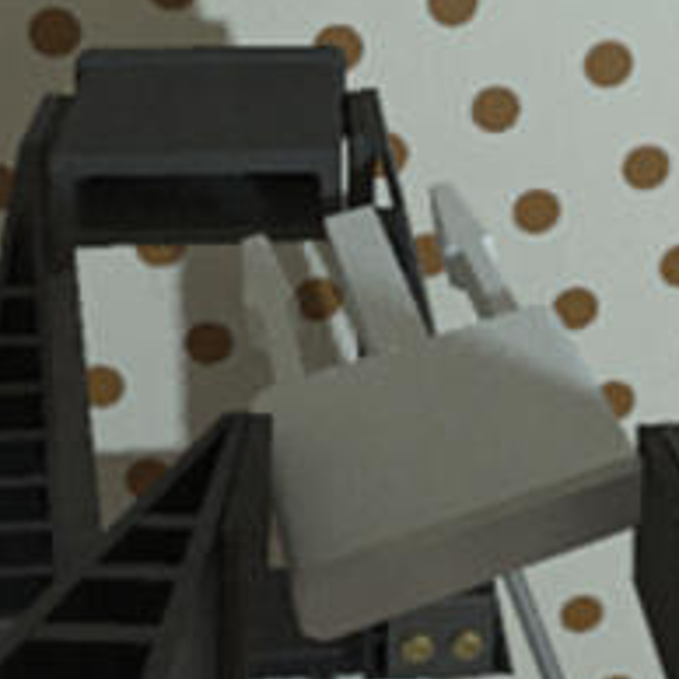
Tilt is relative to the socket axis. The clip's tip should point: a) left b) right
b
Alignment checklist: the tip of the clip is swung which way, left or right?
left
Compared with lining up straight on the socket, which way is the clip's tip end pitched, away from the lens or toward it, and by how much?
Toward the lens, 4°
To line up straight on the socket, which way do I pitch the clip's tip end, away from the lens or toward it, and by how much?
Away from the lens, 4°
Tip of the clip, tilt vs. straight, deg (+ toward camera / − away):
4°
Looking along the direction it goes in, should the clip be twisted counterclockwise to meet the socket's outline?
No.
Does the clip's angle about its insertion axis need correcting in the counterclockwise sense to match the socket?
No.
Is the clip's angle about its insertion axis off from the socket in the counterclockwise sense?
Yes.
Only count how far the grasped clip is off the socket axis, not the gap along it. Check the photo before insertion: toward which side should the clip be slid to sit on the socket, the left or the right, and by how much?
The left, 20.3 mm
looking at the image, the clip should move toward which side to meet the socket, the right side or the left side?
the left side
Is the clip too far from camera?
Yes
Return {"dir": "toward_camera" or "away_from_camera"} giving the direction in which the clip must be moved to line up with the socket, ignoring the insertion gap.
{"dir": "toward_camera"}
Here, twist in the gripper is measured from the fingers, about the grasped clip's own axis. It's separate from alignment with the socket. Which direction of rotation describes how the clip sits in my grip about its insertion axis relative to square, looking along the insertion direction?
Counterclockwise
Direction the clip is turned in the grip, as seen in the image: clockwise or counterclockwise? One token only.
counterclockwise
